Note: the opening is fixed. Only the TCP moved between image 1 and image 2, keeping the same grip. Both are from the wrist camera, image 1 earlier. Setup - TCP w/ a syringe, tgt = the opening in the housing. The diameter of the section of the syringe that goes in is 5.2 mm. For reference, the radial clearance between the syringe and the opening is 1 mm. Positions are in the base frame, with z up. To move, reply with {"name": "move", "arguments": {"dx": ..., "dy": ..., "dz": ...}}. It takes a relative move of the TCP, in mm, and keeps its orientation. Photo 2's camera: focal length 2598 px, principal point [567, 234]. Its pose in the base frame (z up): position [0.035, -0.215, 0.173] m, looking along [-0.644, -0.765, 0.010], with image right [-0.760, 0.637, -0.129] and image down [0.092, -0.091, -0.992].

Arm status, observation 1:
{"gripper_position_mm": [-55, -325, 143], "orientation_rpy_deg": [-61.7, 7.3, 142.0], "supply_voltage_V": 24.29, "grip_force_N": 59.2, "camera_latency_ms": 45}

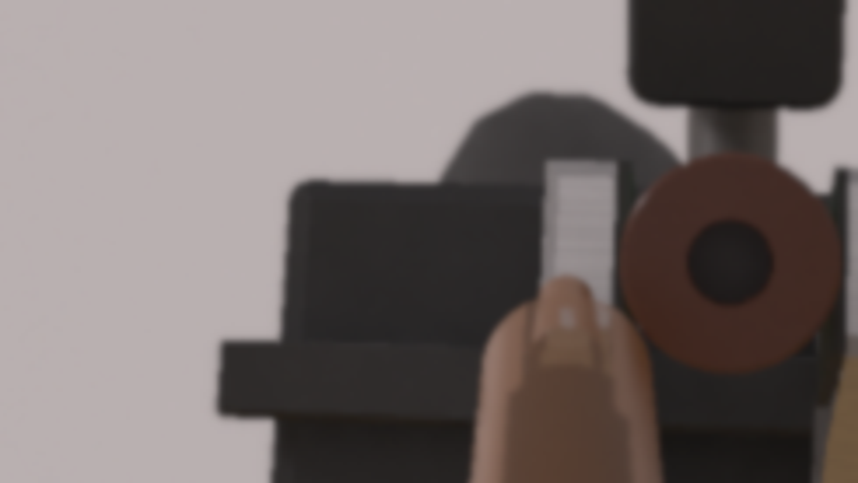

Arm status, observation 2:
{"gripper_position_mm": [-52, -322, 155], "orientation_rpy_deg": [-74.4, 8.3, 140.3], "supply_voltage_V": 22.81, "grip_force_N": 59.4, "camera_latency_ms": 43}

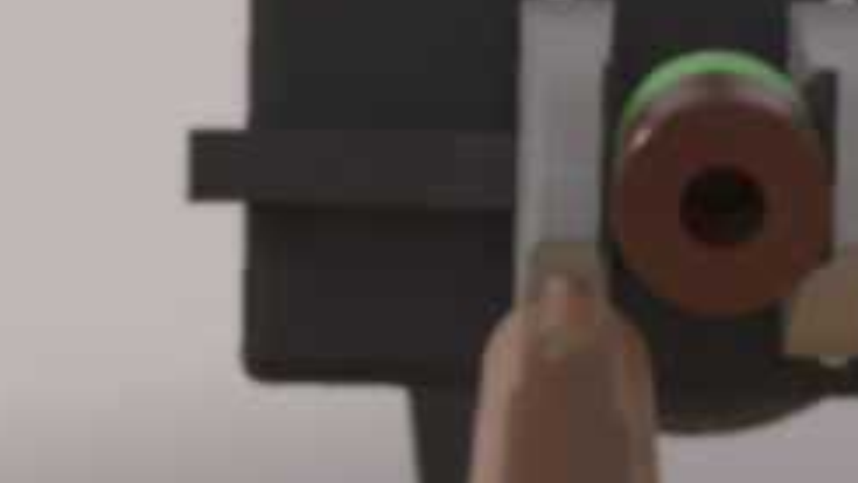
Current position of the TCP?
[-52, -322, 155]
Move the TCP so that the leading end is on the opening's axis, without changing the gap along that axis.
{"name": "move", "arguments": {"dx": -9, "dy": 9, "dz": 1}}
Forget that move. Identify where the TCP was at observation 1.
[-55, -325, 143]
